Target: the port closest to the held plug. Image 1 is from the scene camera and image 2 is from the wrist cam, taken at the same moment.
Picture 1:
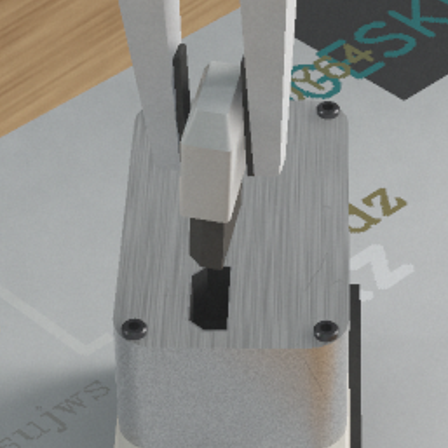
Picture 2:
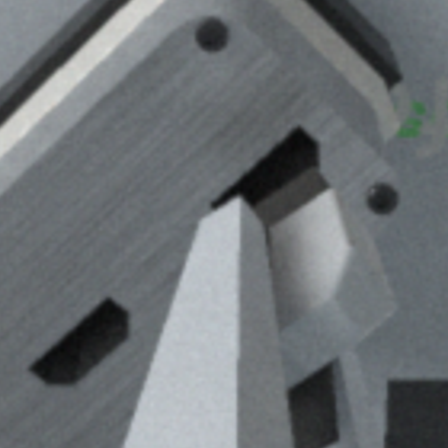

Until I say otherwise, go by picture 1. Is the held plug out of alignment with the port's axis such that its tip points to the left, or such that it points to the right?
Left
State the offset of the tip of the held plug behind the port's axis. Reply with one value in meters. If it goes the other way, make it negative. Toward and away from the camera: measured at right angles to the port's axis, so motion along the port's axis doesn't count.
-0.001
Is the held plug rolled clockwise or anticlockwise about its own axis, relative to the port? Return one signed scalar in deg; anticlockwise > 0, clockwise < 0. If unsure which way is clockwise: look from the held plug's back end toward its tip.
-9
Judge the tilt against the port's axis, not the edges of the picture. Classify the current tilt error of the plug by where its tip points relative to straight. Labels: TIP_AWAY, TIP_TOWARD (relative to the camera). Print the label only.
TIP_AWAY
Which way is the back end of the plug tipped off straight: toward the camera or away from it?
The back end is tipped toward the camera.
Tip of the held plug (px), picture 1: (213,235)
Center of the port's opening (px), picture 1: (209,297)
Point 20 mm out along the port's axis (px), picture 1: (208,233)
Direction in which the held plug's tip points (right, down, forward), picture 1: [-0.07, 0.74, 0.67]
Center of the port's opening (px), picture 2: (270,180)
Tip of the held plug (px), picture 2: (274,221)
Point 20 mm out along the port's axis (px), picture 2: (273,230)
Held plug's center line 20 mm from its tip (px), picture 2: (281,271)
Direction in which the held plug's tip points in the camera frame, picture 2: [-0.05, -0.24, 0.97]
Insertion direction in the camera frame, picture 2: [-0.03, -0.32, 0.95]
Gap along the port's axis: 0.021 m
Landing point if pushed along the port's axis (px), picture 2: (270,171)
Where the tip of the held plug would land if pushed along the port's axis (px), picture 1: (215,301)
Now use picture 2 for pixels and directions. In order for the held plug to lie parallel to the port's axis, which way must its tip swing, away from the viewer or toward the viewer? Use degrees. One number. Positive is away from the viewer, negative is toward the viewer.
-5
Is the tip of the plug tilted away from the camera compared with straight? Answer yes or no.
yes
